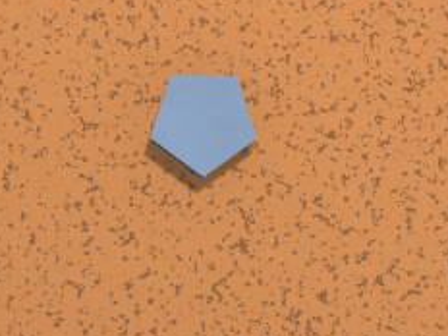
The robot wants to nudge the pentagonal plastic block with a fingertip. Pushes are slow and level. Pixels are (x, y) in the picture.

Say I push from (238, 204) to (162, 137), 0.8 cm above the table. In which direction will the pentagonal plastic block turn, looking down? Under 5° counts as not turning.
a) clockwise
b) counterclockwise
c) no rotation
a
